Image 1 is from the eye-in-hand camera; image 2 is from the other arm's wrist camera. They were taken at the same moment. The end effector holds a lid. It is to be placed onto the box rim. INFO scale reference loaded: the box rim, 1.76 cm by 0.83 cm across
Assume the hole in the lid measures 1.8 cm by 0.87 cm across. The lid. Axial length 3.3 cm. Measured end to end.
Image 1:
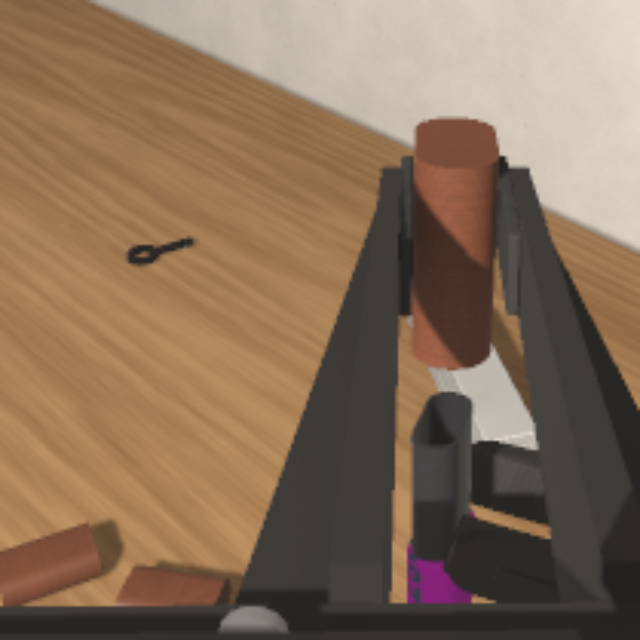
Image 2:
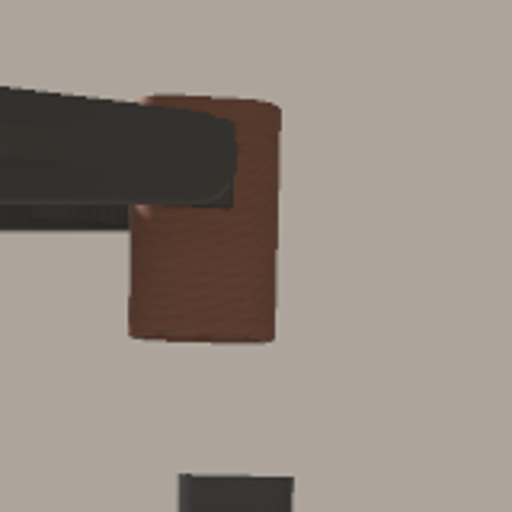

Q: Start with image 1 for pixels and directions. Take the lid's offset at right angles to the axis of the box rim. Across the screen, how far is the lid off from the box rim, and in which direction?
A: 1.1 mm to the right
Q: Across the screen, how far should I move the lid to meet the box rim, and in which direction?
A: 1.1 mm to the left
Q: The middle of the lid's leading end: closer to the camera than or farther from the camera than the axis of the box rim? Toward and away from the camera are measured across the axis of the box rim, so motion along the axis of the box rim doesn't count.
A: Closer
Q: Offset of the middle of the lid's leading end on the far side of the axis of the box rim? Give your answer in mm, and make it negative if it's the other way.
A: -5.8
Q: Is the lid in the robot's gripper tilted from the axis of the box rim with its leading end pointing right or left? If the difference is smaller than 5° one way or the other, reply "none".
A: none
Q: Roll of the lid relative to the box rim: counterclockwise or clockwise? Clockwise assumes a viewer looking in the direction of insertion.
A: Counterclockwise
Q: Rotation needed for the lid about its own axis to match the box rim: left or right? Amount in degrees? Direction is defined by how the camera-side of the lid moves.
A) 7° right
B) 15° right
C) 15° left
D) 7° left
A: C
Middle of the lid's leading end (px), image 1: [450, 334]
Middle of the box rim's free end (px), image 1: [442, 419]
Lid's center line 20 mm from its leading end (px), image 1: [453, 222]
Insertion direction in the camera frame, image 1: [-0.01, 0.93, 0.36]
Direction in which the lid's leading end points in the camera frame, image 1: [-0.02, 0.93, 0.36]
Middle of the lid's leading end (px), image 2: [201, 339]
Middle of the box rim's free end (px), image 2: [236, 475]
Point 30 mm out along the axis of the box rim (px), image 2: [241, 275]
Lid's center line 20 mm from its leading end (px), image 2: [204, 202]
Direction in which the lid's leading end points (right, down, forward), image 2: [-0.02, 1.00, 0.08]
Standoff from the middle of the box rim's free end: 20.2 mm
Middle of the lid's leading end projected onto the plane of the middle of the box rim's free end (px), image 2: [198, 474]
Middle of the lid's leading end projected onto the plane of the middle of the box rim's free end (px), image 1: [449, 439]
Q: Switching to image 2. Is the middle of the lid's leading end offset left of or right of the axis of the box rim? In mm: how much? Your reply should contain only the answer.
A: 5.7 mm left
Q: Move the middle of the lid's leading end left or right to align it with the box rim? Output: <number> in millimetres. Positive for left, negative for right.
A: -5.7
